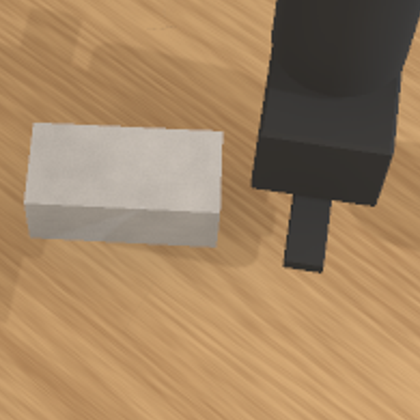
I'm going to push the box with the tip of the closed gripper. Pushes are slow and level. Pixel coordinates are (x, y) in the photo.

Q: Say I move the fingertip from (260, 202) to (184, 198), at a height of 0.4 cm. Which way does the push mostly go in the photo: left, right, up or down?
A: left

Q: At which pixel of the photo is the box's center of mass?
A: (125, 185)

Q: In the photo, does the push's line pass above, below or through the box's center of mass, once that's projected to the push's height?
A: Through it

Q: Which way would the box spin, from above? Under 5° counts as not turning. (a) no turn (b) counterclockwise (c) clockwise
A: a
